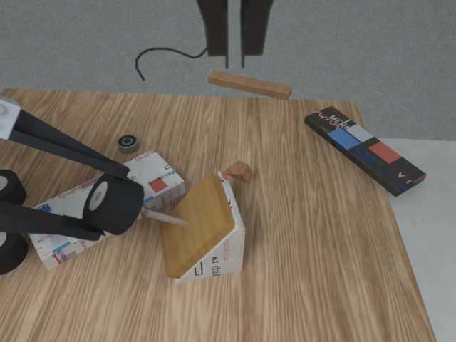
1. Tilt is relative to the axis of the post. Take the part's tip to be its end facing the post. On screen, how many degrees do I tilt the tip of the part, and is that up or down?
8°, up
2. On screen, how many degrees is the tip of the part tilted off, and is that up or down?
8°, down
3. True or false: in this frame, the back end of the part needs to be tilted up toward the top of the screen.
False
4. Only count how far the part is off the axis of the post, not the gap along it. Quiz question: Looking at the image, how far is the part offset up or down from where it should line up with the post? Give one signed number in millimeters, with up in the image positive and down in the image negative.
-1.0 mm
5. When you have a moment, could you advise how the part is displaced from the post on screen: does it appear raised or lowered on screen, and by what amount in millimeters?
Lowered, 1.0 mm
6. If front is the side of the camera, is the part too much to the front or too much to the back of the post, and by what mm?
Too much to the front, 2.9 mm.
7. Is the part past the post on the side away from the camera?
No
